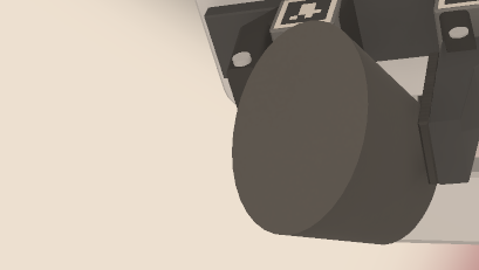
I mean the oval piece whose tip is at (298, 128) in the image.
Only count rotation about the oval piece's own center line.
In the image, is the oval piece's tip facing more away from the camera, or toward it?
toward
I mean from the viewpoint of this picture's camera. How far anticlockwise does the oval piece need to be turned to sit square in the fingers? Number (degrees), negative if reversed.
17
